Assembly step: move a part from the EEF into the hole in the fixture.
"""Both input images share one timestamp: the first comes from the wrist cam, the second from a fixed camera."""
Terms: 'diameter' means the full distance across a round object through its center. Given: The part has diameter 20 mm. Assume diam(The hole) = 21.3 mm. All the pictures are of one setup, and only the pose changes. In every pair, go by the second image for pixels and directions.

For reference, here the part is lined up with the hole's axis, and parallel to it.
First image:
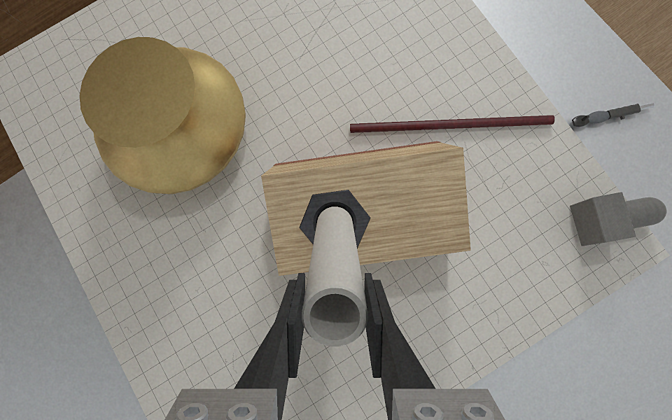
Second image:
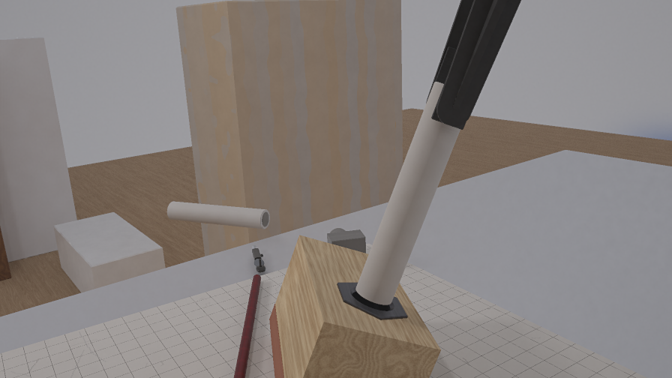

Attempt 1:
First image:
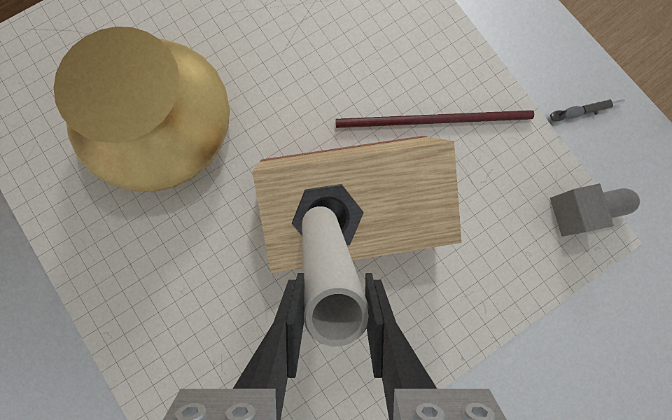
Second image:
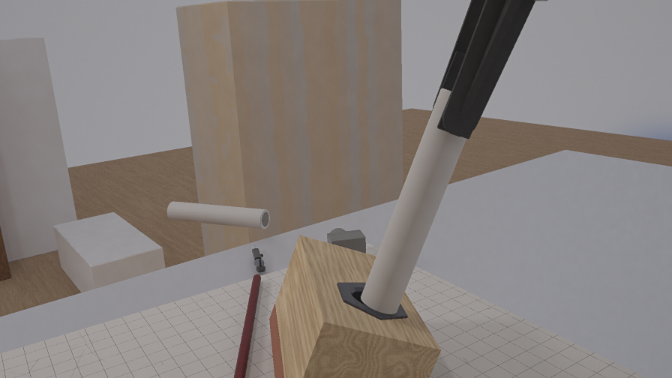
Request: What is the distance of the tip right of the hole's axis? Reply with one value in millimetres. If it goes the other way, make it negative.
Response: 4

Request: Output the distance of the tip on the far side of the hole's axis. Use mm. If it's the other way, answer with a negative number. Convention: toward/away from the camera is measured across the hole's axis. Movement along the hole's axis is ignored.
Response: -4

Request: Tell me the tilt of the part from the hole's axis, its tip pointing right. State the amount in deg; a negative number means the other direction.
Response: 0

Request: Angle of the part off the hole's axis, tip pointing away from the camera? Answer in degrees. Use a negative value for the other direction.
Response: 0

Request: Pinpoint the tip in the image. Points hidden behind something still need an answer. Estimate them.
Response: [378, 303]
